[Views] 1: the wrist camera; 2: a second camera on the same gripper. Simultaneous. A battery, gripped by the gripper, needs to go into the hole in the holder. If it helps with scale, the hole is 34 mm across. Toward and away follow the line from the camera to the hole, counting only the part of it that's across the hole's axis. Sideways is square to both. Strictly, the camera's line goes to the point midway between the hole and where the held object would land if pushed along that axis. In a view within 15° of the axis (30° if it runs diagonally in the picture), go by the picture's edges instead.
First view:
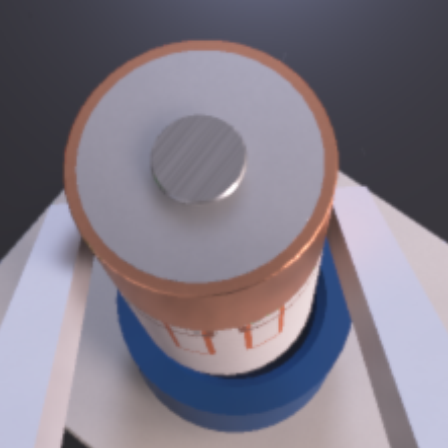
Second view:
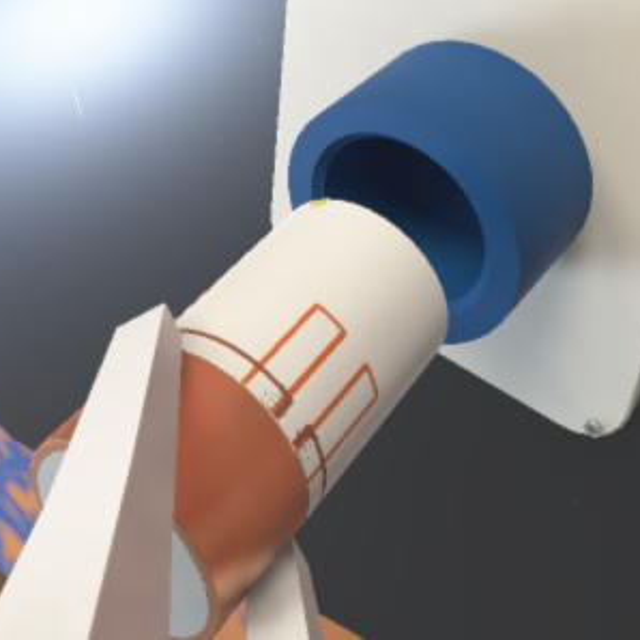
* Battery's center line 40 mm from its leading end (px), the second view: (216, 440)
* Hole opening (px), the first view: (234, 295)
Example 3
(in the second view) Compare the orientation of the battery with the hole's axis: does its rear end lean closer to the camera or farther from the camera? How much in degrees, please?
Closer, 1°
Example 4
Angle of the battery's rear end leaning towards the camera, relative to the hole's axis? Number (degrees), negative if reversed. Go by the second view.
+1
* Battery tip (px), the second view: (360, 283)
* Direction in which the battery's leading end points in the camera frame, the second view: [0.59, -0.43, 0.68]
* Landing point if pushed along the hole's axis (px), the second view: (411, 236)
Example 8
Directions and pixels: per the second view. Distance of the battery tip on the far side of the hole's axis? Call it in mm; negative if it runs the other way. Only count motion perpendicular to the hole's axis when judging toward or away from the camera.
-1.5
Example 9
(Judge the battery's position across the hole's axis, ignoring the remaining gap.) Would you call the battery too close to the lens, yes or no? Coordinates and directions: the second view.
Yes
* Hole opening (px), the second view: (395, 226)
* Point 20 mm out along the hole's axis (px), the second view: (330, 286)
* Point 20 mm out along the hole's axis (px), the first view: (235, 265)
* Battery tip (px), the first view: (223, 286)
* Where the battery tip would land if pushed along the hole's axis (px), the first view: (224, 307)
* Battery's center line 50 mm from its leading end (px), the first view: (205, 193)
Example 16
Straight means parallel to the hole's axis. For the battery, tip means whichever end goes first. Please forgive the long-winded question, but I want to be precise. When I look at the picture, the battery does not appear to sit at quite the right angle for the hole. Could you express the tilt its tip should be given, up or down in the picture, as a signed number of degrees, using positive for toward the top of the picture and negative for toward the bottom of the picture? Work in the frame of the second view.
-3°
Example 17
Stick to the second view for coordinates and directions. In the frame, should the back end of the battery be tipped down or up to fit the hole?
up
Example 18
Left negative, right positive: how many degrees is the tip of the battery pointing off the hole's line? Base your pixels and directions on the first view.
2°
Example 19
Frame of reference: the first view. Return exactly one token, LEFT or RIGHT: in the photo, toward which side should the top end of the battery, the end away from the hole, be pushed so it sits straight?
RIGHT
